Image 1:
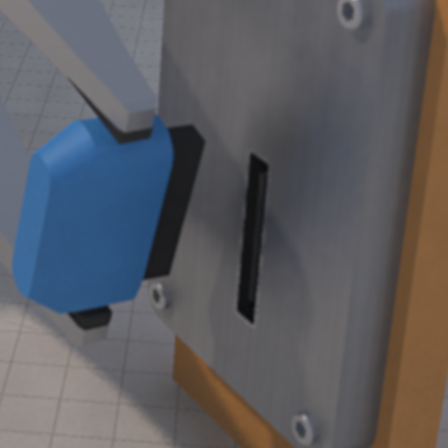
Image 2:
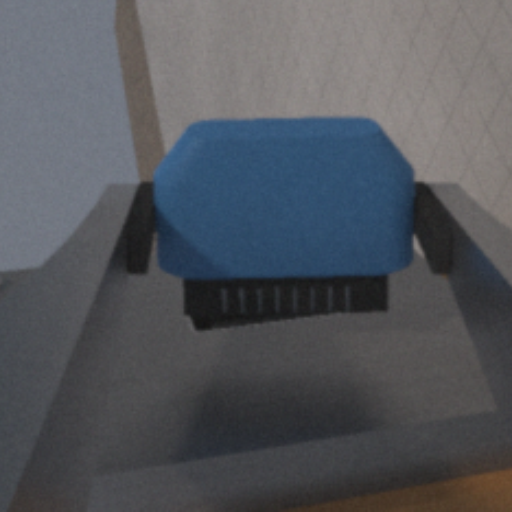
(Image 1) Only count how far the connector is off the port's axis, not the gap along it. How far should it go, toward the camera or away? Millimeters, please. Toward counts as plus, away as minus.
+7 mm
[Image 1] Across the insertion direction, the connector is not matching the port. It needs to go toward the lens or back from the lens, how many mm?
Toward the lens, 7 mm.
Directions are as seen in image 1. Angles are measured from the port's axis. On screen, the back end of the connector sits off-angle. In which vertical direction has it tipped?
Up
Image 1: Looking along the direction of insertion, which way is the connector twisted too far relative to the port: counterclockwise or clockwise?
clockwise
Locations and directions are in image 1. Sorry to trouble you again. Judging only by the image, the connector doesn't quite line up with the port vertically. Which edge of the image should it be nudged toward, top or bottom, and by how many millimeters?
Bottom, 8 mm
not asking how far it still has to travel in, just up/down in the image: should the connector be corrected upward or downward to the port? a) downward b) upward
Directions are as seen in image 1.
a
